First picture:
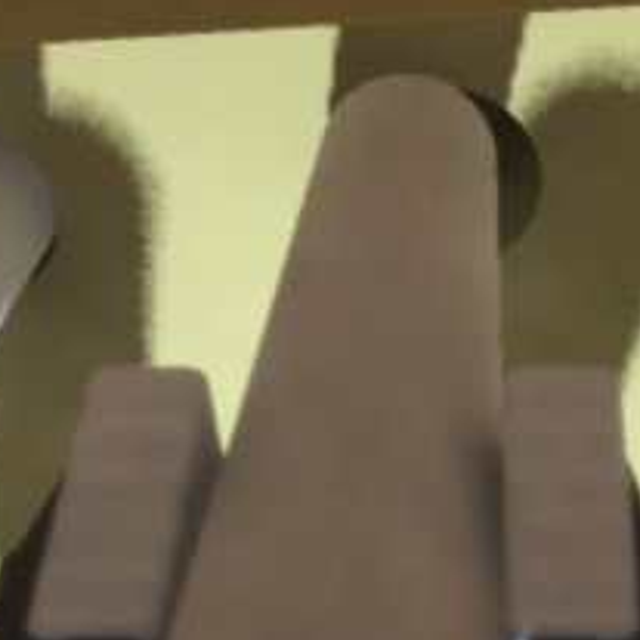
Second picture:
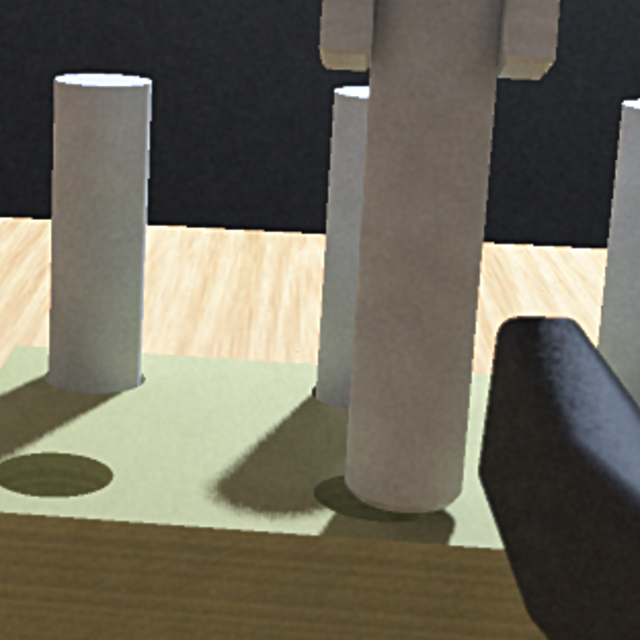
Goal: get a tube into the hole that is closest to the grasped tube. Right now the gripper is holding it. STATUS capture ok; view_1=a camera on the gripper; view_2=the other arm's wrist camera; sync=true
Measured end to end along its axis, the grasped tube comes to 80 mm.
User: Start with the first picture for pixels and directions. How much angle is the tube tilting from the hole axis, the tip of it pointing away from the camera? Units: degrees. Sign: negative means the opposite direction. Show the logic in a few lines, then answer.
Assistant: Tip at (408, 159)
50 mm back along its center line: (365, 471)
If it were straight, that would be at (362, 503)
The difference has a component of 32.2 px closer to the camera
At about 16.76 px/mm, that's 32.2 / 16.76 = 1.9 mm
Its rear end leans asin(1.9 / 50) = 2° that way, so its tip points farther from the camera
=> 2
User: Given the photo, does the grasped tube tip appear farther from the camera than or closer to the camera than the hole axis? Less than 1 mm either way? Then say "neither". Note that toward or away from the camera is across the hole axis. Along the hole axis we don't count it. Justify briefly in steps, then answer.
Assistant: The first picture: tip at (408, 159), hole at (448, 182)
The second picture: tip at (402, 490), hole at (375, 497)
Let g be the gap along the axis, d the offset away from the first picture's camera, and s the offset to the right in the first picture
s ≈ -3.3 mm
In the first picture it looks -1.5 mm out along the axis: 0.35 g + 0.93 d + 0.04 s = -1.5
In the second picture it looks 1.0 mm out along the axis: 0.93 g + 0.37 d + 0.04 s = 1.0
Solving: g = 2.1 mm, d = -2.3 mm
=> closer
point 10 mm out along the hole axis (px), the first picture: (445, 230)
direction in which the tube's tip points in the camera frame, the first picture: [0.00, -0.54, 0.84]
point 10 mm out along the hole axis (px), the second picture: (381, 418)
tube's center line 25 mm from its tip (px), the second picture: (417, 288)
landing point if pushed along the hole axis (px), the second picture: (401, 507)
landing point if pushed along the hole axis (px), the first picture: (409, 149)
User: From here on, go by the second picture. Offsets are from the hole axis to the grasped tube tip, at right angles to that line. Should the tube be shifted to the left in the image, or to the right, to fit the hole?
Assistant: It should be shifted to the left.
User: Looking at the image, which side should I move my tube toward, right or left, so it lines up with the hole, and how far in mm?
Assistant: Left, 3.1 mm
